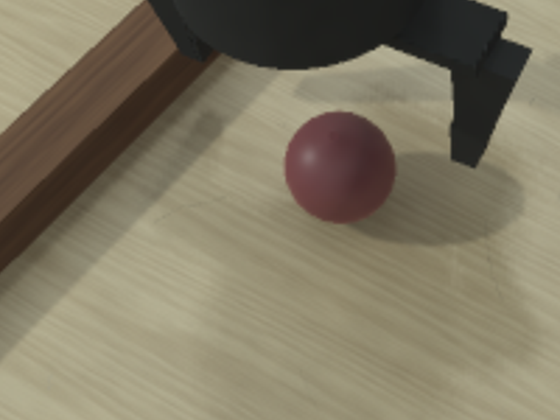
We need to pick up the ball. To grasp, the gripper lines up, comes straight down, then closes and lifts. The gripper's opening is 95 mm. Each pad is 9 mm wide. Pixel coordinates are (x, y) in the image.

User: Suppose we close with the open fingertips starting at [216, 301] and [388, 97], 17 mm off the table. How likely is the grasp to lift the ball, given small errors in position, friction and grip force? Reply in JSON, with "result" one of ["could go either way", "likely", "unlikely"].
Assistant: {"result": "likely"}
